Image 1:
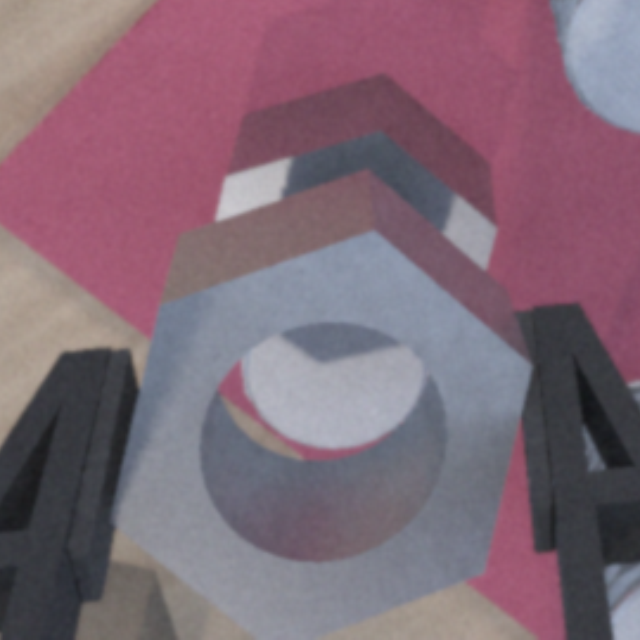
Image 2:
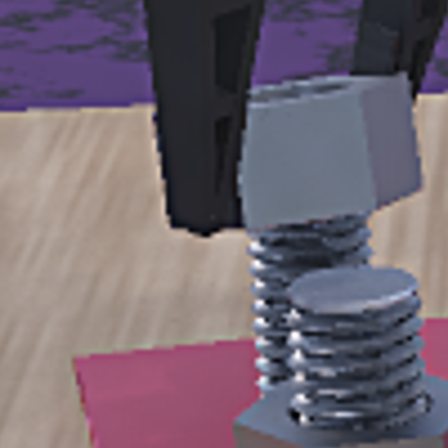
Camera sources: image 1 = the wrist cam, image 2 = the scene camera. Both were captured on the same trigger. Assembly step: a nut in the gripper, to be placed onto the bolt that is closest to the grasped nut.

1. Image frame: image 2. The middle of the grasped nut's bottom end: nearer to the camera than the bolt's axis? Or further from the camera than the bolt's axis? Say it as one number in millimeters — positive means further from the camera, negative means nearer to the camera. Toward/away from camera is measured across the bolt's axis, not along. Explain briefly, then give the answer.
Image 2: leading end at (298, 209), bolt at (352, 283)
Image 1: leading end at (324, 354), bolt at (336, 370)
Let g be the gap along the axis, d the offset away from image 2's camera, and s the offset to the right in image 2
s ≈ -6.9 mm
In image 2 it looks 11.2 mm out along the axis: 0.96 g + 0.29 d = 11.2
In image 1 it looks -1.4 mm out along the axis: 0.56 g - 0.59 d + 0.59 s = -1.4
Solving: g = 10.1 mm, d = 5.1 mm
=> 5.1

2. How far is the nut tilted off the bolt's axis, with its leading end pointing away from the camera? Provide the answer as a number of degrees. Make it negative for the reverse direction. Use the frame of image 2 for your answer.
-9

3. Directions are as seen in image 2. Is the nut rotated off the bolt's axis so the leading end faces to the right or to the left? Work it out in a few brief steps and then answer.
Leading end at (298, 209)
10 mm back along its center line: (288, 141)
If it were straight, that would be at (294, 143)
The difference has a component of 5.7 px to the left
At about 7.03 px/mm, that's 5.7 / 7.03 = 0.8 mm
Its tail end leans asin(0.8 / 10) = 5° that way, so its leading end points to the right
=> Right
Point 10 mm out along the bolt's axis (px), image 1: (331, 432)
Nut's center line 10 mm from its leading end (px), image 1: (325, 403)
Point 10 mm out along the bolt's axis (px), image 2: (347, 217)
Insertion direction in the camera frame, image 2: [0.02, 0.95, 0.30]
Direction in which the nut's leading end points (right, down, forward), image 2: [0.12, 0.98, 0.16]
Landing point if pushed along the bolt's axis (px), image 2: (303, 276)
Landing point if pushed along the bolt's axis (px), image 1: (331, 296)

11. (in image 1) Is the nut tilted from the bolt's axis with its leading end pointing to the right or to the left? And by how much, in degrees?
3° left

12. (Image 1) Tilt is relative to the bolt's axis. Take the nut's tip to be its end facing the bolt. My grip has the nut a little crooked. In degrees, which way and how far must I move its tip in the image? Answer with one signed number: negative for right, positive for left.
-3°
